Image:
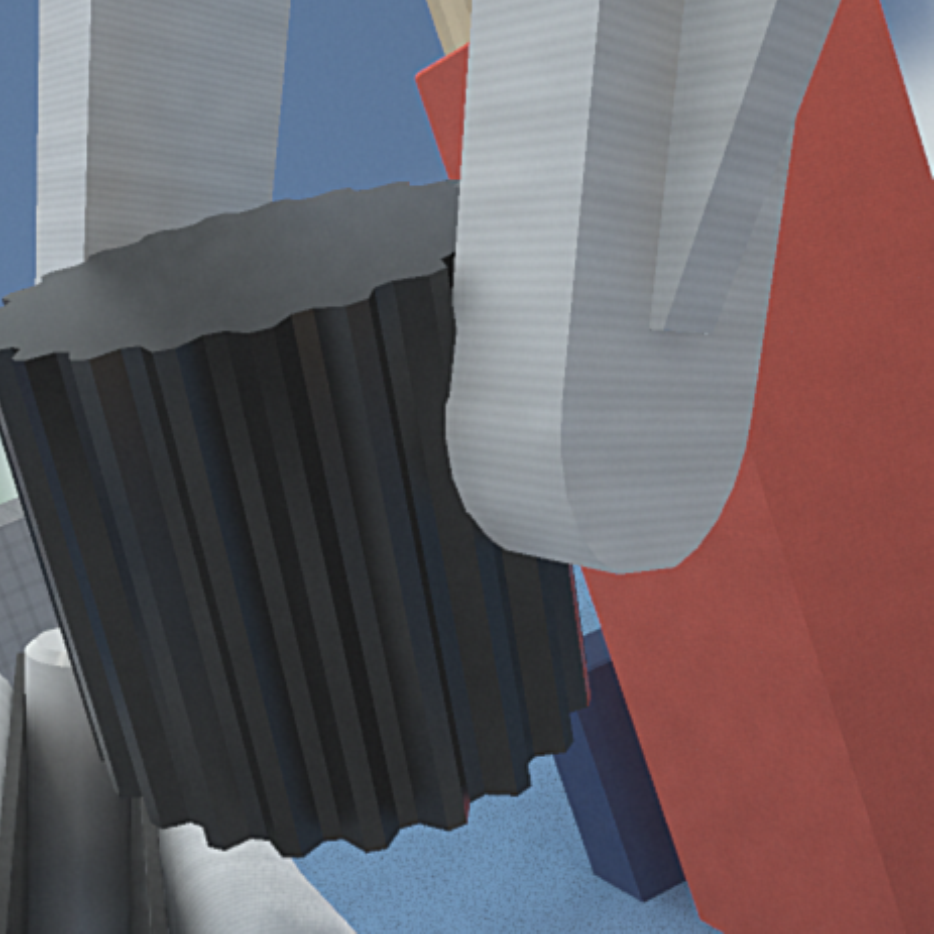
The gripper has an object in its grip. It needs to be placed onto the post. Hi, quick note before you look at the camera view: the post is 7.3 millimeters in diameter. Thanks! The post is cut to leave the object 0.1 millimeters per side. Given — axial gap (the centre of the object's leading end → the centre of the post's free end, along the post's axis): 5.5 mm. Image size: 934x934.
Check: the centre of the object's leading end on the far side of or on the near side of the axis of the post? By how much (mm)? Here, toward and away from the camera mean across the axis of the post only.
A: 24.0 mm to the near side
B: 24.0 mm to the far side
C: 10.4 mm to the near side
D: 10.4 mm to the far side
A

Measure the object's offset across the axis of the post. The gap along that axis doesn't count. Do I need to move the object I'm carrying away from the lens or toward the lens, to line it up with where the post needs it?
I need to move it away from the lens.

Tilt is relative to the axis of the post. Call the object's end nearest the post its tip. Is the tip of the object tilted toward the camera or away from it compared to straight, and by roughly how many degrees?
Away from the camera, 13°

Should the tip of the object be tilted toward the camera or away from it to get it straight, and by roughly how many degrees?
Toward the camera, 13°

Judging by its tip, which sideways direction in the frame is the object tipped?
Right

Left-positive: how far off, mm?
-13.8 mm

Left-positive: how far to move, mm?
13.8 mm

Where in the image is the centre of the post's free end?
(78, 639)

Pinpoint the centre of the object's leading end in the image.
(330, 689)

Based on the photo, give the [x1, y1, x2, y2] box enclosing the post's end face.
[36, 626, 120, 652]

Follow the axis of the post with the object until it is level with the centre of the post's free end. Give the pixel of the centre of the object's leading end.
(326, 802)
